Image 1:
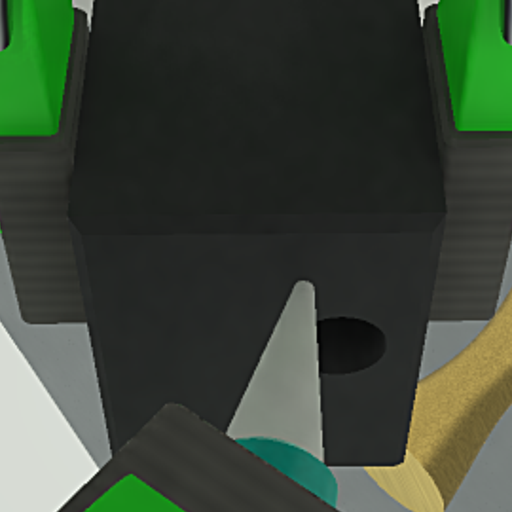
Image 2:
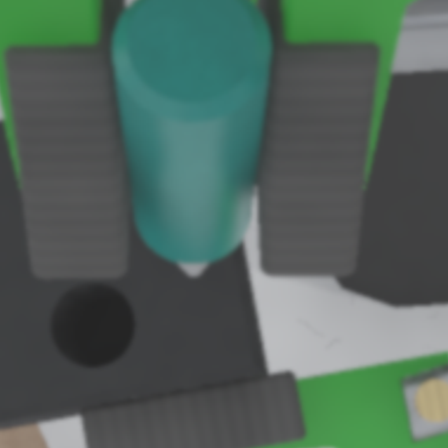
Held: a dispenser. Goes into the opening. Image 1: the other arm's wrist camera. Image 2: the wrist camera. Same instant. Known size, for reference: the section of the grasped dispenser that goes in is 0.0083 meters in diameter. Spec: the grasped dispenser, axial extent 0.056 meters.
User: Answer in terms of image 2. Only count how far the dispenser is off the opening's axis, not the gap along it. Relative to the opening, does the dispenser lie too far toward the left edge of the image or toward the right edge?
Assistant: It lies too far toward the right edge.
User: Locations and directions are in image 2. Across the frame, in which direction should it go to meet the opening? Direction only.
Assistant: left
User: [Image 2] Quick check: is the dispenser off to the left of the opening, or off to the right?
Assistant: It's off to the right.
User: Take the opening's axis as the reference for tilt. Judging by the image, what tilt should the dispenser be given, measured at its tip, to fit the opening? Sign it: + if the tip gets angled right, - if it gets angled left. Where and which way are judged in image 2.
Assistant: 3°
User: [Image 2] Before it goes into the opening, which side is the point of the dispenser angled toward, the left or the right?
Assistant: It's angled toward the left.
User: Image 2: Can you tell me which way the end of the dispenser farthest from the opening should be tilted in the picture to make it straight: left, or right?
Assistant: Left
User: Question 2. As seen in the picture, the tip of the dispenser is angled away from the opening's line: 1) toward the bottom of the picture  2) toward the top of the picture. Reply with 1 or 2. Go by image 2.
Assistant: 1
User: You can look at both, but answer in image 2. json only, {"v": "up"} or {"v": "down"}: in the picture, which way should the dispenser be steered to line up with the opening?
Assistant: {"v": "down"}
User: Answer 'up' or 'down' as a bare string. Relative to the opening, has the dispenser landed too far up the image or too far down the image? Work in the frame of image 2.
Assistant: up
